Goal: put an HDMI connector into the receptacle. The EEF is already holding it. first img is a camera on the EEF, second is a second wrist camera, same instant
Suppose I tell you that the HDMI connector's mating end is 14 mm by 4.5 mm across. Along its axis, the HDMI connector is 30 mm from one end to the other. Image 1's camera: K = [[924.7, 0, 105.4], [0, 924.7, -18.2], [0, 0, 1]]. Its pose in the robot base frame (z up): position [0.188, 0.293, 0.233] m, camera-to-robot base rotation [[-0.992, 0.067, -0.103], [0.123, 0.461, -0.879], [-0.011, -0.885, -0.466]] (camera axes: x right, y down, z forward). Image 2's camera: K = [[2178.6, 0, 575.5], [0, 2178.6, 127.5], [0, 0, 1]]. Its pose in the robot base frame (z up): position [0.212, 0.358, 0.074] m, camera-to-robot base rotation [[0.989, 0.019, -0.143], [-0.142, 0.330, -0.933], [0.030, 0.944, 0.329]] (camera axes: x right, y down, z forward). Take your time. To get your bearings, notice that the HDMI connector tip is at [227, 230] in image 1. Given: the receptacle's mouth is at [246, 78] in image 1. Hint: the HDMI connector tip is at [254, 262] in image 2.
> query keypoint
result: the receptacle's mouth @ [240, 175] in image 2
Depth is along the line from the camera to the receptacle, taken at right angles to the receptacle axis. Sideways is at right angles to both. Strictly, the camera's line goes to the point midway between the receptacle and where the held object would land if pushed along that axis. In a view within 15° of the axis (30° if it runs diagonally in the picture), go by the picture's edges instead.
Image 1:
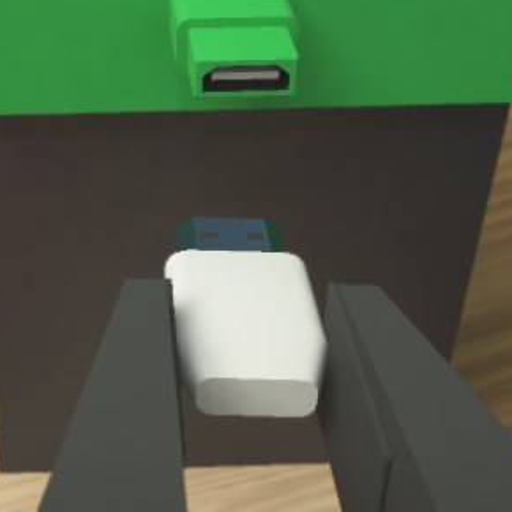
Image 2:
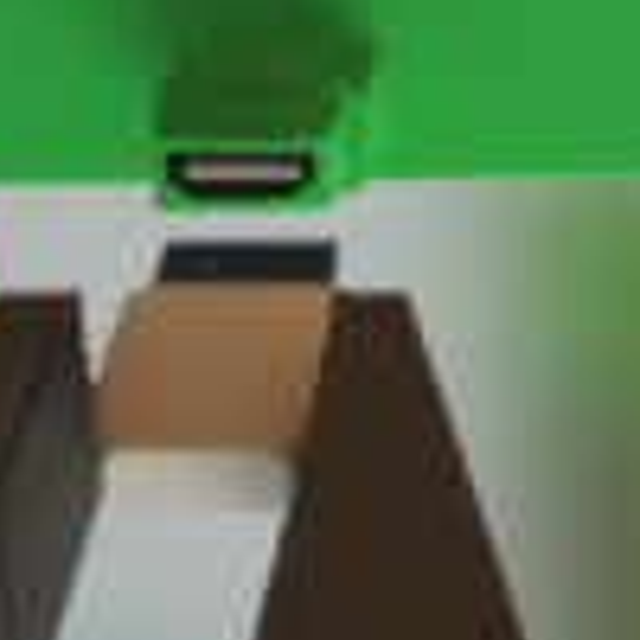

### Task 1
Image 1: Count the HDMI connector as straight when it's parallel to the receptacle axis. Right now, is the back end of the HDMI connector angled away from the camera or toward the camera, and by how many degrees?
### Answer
Toward the camera, 8 degrees

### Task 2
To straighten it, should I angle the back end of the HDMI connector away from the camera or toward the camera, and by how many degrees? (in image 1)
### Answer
Away from the camera, 8 degrees
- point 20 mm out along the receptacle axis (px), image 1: [267, 153]
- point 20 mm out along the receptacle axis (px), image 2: [197, 254]
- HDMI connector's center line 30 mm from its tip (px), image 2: [197, 480]
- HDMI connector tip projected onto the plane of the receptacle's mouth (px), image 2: [315, 134]
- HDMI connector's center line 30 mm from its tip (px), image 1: [256, 395]
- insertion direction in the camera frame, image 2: [0.05, -0.33, 0.94]

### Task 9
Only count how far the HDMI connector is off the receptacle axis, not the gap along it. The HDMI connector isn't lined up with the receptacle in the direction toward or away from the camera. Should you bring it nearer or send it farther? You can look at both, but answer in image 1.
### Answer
Nearer

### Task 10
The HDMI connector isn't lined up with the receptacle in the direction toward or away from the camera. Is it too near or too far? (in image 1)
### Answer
Too far
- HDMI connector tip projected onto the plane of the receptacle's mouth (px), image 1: [200, 99]

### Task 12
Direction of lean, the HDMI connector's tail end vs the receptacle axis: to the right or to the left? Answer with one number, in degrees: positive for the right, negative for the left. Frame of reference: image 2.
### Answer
+6
